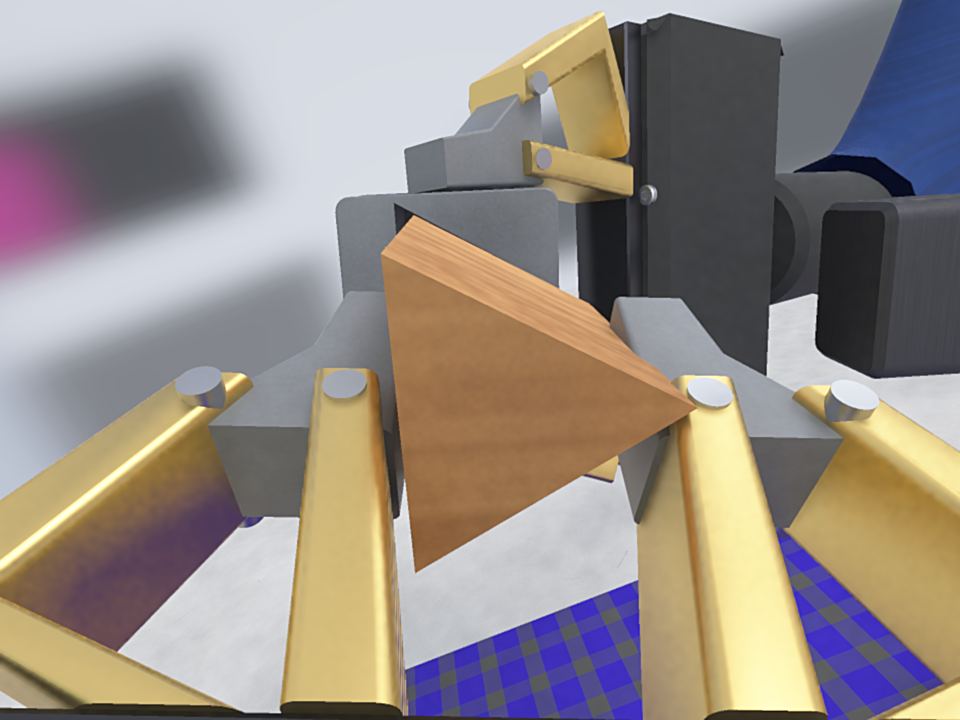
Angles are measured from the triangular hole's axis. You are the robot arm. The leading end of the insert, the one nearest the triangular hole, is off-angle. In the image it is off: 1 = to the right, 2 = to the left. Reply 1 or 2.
2
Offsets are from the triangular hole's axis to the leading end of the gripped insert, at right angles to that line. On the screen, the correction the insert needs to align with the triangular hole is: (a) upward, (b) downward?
(a) upward
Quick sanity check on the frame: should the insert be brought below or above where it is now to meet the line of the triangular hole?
Above
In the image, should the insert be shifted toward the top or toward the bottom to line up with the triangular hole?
Toward the top
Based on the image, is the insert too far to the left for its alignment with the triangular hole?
No
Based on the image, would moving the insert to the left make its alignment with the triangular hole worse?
No
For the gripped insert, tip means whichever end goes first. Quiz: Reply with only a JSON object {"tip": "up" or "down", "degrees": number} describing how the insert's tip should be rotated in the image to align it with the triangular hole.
{"tip": "down", "degrees": 6}
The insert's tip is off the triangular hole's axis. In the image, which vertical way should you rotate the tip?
Down
